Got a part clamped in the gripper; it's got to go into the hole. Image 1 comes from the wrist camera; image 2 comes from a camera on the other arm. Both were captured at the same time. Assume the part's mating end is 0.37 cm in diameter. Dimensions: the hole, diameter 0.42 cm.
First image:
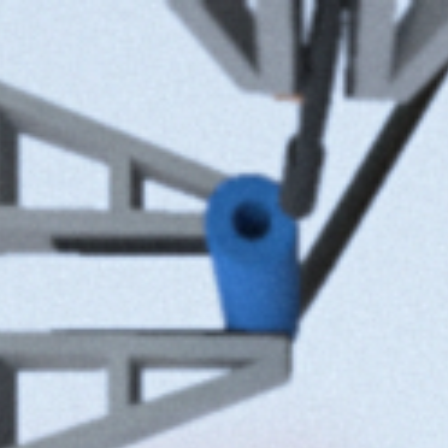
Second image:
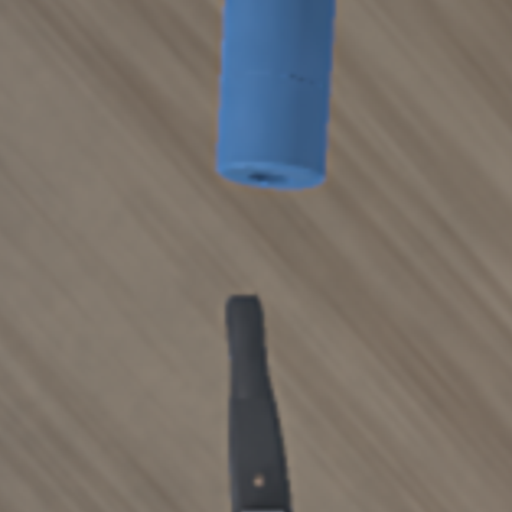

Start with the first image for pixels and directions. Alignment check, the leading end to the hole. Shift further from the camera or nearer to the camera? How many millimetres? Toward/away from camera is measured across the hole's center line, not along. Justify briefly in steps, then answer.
The first image: leading end at [296, 207], hole at [251, 220]
The second image: leading end at [242, 294], hole at [270, 178]
Let g be the gap along the axis, d the offset away from the first image's camera, and s the offset to the right in the first image
s ≈ 4.6 mm
In the first image it looks 0.8 mm out along the axis: 0.34 g + 0.94 d - 0.04 s = 0.8
In the second image it looks 10.7 mm out along the axis: 0.98 g - 0.02 d + 0.19 s = 10.7
Solving: g = 10.0 mm, d = -2.6 mm
So: further, 2.6 mm

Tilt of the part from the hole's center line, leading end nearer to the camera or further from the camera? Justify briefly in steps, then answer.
If it were straight, the part would be seen about 20° from end-on
It's seen about 29° from end-on
Its tail end leans 29 - 20 = 9° further from the camera, so its leading end points nearer to the camera
So: nearer

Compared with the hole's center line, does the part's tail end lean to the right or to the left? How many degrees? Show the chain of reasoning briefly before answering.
Leading end at [296, 207]
20 mm back along its center line: [317, 81]
If it were straight, that would be at [294, 115]
The difference has a component of 25.2 px to the right
At about 12.0 px/mm, that's 25.2 / 12.0 = 2.1 mm
Its tail end leans asin(2.1 / 20) = 6° that way, so its leading end points to the left
So: right, 6°
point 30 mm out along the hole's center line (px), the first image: [236, 85]
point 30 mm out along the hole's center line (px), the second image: [252, 506]
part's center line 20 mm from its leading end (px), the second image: [261, 500]
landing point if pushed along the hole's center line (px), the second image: [248, 187]
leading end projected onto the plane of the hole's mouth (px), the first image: [297, 243]

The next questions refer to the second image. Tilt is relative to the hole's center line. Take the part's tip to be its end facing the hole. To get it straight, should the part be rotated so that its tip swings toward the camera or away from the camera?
Away from the camera

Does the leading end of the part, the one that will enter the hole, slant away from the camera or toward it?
toward

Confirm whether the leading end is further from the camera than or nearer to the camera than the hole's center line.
further

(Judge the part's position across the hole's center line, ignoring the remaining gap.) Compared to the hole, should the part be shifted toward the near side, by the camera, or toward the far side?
Toward the near side, 4.8 mm.
